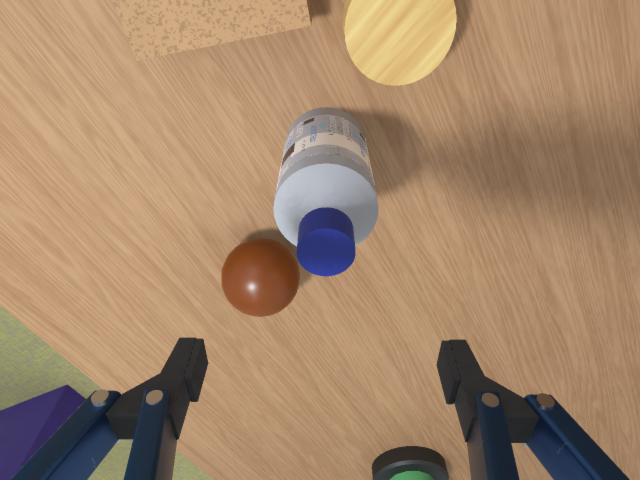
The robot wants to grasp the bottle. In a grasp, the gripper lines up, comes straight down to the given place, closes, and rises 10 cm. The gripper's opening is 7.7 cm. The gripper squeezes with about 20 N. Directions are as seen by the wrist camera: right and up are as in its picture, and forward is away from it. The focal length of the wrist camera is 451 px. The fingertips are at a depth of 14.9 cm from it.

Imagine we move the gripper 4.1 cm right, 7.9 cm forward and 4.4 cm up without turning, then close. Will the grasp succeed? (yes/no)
no

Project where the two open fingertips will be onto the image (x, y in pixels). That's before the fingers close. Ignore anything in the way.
(325, 225) and (477, 226)

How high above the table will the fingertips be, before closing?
10.7 cm
